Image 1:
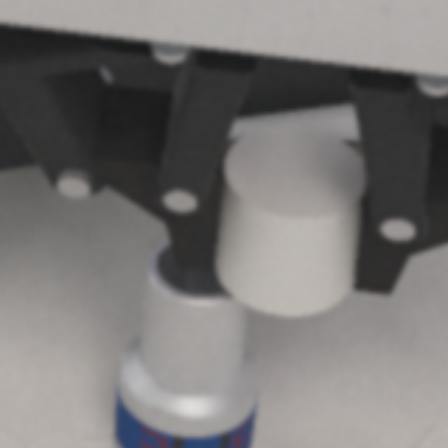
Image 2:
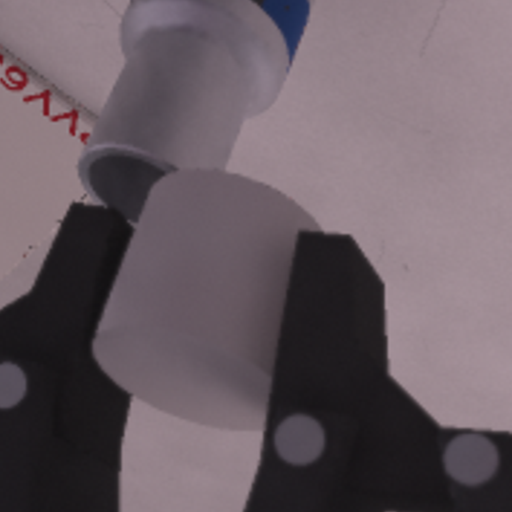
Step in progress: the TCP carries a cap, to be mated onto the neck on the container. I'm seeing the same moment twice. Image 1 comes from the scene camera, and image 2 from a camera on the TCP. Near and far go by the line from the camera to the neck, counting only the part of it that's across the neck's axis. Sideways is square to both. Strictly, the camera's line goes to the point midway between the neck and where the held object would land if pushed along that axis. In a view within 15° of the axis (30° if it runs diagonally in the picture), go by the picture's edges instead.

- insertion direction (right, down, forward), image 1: [0.00, 0.82, 0.58]
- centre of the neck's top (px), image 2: (140, 194)
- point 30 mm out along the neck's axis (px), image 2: (49, 428)
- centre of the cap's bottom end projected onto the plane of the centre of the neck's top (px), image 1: (282, 282)
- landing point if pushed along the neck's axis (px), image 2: (244, 209)
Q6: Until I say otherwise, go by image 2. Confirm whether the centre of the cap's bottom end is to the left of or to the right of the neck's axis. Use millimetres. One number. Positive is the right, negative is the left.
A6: 11.1
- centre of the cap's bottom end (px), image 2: (238, 227)
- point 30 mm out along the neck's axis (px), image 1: (214, 108)
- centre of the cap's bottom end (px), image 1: (284, 269)
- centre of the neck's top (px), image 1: (199, 266)
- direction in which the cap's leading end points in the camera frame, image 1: [0.01, 0.80, 0.59]
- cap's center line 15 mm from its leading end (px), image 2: (201, 346)
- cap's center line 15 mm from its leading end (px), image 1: (293, 192)
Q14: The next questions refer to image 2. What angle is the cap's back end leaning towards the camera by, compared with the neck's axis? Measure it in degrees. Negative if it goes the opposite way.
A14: -1
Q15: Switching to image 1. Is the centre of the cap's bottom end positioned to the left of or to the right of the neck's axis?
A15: right
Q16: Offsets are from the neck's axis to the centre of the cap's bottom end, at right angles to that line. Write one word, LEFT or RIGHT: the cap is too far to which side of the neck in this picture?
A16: RIGHT
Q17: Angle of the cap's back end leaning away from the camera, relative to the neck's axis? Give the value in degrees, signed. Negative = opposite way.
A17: -1
